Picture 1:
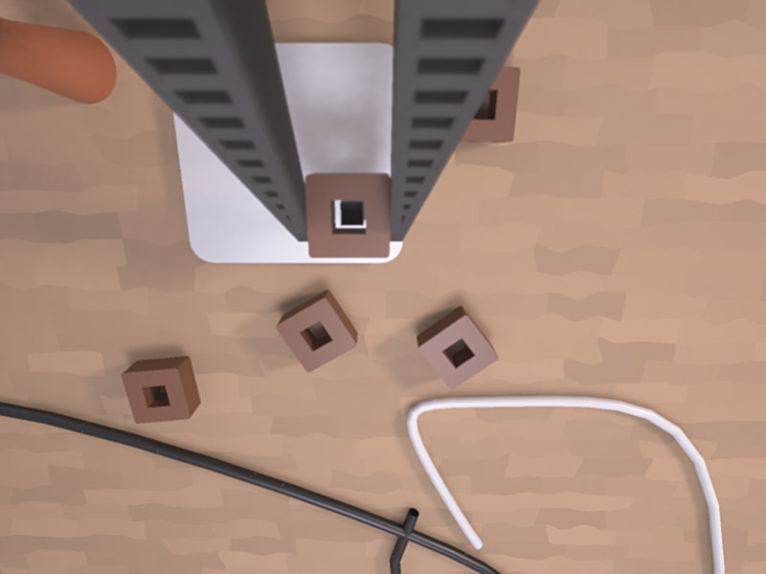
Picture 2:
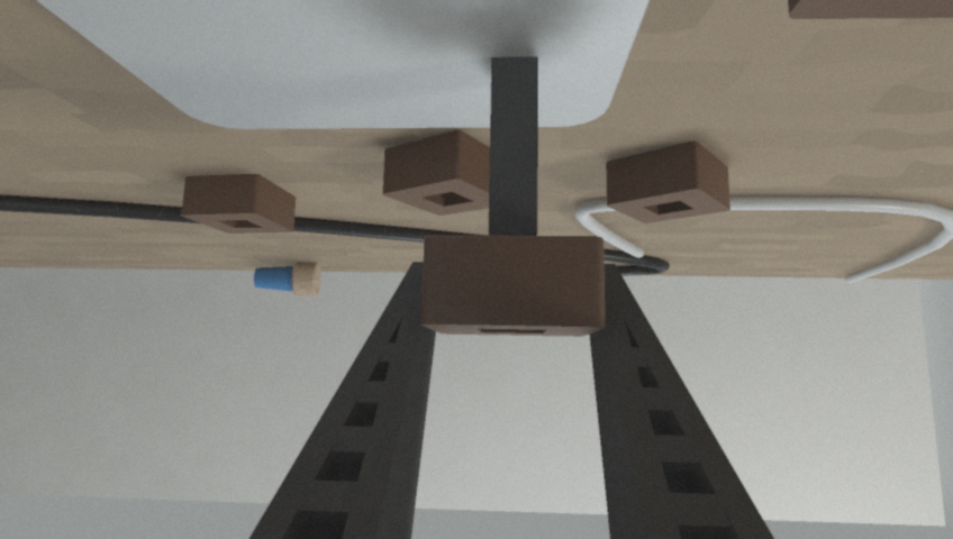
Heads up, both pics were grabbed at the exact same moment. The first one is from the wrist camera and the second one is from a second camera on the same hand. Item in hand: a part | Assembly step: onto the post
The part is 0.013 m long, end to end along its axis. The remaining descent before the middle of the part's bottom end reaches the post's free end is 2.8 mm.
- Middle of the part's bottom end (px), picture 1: (351, 212)
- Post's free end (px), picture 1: (351, 214)
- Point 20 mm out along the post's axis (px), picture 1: (347, 223)
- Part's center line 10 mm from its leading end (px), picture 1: (349, 216)
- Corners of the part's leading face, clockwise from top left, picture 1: (311, 172), (389, 172), (389, 249), (314, 249)
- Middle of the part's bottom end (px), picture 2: (512, 253)
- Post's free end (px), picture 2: (512, 237)
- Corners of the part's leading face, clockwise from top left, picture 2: (422, 234), (605, 235), (582, 267), (444, 266)
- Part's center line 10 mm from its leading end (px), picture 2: (512, 314)
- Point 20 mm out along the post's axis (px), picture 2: (511, 360)
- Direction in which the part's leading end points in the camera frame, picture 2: [0.02, -0.99, 0.17]
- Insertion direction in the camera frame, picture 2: [0.02, -0.99, 0.16]
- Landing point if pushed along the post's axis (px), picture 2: (513, 236)
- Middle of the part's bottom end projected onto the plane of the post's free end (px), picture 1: (351, 211)

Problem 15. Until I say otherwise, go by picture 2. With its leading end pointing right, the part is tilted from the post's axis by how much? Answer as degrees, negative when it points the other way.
0

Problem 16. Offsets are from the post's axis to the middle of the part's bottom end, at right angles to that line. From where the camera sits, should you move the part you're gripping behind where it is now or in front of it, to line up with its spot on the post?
Behind

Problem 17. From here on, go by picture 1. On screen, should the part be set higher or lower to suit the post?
lower

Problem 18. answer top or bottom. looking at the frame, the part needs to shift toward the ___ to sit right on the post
bottom
